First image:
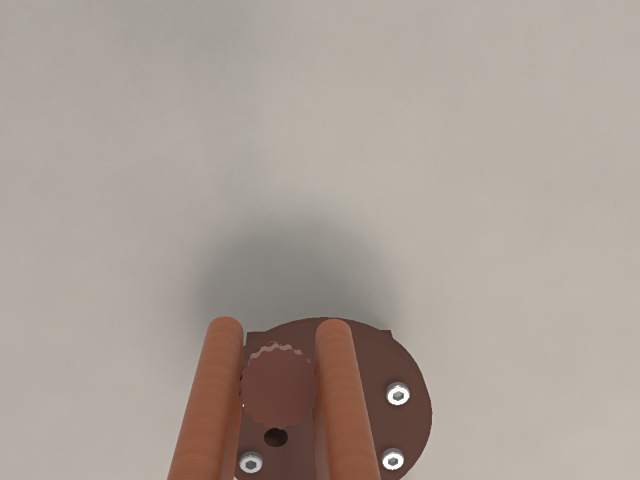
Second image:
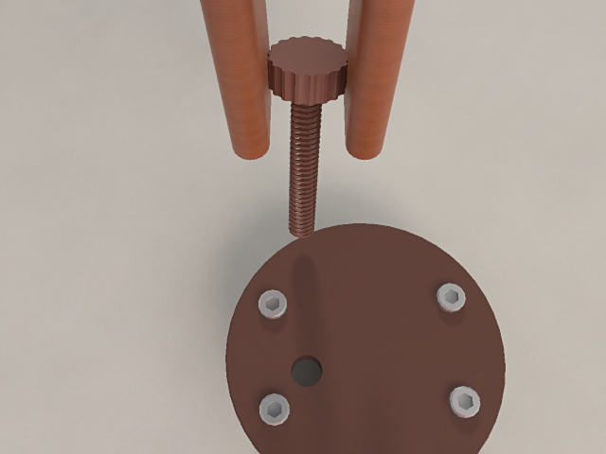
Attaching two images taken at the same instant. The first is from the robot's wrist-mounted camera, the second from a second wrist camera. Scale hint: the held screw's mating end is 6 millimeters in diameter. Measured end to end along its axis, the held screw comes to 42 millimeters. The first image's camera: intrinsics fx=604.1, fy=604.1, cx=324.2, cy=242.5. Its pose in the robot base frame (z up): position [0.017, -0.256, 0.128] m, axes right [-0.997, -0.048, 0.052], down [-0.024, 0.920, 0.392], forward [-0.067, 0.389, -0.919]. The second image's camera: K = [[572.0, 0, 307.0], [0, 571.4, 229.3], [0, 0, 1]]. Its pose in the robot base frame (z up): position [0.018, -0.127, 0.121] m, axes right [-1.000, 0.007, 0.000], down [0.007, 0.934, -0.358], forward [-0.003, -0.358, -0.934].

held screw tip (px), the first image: (273, 352)
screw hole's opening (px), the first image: (275, 437)
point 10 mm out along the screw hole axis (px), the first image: (275, 464)
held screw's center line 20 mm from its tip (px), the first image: (275, 366)
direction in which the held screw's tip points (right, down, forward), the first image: [-0.11, 0.03, 0.99]
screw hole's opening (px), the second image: (306, 370)
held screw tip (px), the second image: (301, 229)
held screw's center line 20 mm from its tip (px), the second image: (304, 157)
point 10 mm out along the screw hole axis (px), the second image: (306, 364)
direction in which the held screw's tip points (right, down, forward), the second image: [-0.04, 0.72, 0.70]
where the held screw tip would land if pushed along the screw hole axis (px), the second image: (301, 236)
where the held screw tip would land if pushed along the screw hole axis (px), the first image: (274, 342)

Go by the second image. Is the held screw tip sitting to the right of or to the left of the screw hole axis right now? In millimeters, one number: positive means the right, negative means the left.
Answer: -1.2

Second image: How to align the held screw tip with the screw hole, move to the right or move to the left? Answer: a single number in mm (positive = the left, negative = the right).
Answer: -1.2

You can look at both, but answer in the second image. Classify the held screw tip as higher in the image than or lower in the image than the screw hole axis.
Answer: higher

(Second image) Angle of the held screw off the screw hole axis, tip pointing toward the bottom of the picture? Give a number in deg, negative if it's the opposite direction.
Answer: 25

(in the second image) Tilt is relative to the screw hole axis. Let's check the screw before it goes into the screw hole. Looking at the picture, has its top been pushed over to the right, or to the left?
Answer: Right

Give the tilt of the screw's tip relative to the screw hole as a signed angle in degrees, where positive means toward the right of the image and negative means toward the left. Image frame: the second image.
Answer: -2°
